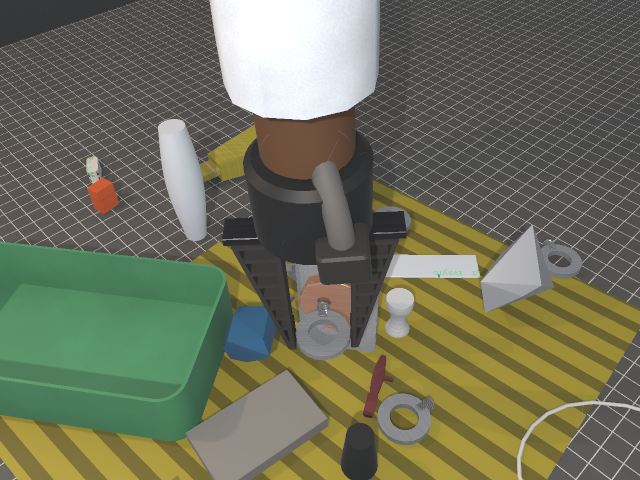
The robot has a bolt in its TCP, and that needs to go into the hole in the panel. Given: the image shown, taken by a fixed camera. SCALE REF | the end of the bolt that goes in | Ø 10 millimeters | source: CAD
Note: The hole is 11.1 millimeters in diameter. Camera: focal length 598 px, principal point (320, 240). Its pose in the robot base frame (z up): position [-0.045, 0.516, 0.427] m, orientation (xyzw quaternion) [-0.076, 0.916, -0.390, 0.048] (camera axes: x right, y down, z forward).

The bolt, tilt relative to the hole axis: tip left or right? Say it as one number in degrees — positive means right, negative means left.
-11.2
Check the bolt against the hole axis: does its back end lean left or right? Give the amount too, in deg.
right, 11.2°
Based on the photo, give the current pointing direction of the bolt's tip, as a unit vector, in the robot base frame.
[0.18, -0.98, 0.07]
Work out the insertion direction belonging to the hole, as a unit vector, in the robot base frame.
[0.00, -1.00, 0.00]
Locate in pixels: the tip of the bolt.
(322, 305)
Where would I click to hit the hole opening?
(324, 301)
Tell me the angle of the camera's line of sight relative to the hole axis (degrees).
50.5°
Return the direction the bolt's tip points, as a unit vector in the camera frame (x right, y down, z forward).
[-0.01, -0.74, 0.67]
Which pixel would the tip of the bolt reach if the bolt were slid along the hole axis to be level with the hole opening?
(323, 302)
